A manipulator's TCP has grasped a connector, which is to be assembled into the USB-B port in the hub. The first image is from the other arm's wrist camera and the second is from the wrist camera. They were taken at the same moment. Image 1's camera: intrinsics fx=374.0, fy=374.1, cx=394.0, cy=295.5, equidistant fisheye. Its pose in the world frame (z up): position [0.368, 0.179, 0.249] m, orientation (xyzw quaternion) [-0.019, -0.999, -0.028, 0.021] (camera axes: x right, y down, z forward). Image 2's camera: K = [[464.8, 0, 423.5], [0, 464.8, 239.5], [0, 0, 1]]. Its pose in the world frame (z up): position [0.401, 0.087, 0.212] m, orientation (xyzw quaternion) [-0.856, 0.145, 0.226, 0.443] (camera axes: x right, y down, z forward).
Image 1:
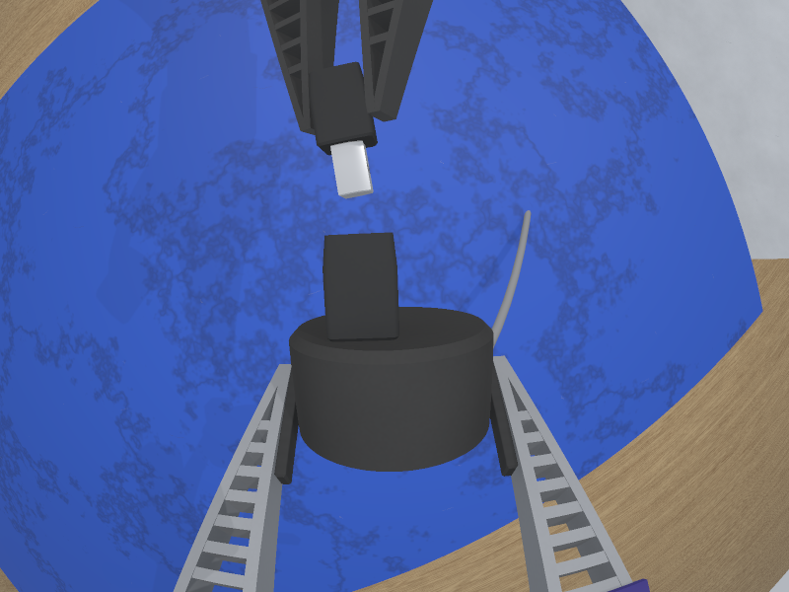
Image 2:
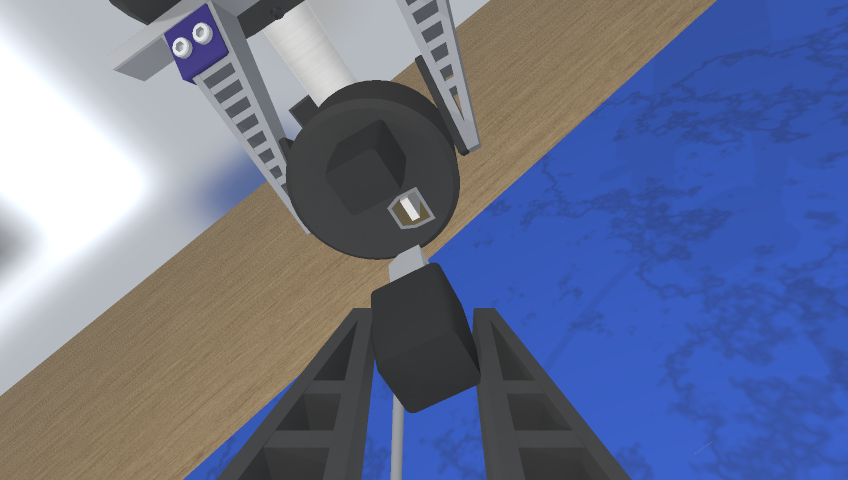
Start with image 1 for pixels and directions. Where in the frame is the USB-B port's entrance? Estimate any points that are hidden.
[369, 315]
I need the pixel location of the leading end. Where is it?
[357, 194]
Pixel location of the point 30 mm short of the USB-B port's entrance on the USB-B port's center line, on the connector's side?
[364, 189]
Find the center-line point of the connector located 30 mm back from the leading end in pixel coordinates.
[337, 78]
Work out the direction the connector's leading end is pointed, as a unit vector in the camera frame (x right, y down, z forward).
[0.17, 0.97, 0.16]
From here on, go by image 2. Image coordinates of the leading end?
[411, 267]
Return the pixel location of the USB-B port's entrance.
[409, 210]
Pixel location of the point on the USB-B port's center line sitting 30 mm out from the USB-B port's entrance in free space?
[406, 277]
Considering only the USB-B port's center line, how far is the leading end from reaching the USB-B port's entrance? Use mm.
29 mm
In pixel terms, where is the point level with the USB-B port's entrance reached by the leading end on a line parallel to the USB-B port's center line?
[413, 205]
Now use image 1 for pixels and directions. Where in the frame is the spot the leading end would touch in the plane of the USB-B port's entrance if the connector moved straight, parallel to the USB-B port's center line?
[362, 316]
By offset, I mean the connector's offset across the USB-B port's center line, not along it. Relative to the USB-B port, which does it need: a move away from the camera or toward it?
away
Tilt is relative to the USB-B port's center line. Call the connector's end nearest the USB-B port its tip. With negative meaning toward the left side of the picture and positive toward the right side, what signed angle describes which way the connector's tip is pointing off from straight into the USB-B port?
+8°
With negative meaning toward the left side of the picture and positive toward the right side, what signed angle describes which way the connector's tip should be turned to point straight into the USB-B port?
-8°
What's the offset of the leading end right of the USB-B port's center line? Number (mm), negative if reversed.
-2
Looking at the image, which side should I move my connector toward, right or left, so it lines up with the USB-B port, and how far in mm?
Right, 2 mm
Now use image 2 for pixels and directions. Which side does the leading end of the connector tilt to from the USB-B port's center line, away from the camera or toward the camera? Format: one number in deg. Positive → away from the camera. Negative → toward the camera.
5
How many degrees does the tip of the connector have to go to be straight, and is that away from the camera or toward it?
5°, toward the camera
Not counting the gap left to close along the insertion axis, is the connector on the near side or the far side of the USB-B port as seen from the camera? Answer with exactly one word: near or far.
near
